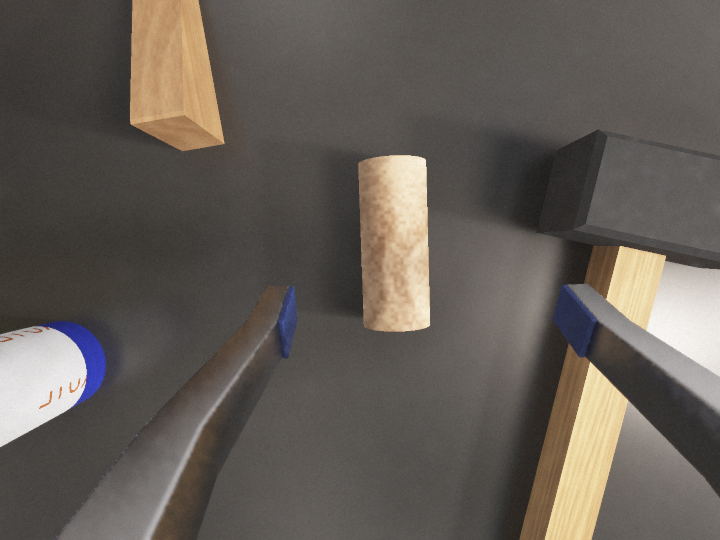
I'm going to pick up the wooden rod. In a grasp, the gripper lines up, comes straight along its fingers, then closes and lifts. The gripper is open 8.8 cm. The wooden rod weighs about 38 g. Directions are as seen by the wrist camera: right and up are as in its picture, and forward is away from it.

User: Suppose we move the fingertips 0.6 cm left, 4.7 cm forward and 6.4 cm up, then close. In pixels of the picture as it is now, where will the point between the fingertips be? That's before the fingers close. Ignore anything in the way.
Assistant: (394, 154)

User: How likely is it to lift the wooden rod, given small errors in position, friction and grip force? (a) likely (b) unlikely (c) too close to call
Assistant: c

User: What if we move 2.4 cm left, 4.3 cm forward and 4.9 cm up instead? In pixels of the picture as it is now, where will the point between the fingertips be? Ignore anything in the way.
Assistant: (356, 185)

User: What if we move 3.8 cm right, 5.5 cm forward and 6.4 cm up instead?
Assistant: (486, 158)

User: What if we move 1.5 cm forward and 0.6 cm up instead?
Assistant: (419, 283)

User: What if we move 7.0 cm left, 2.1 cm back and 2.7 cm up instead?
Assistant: (193, 213)
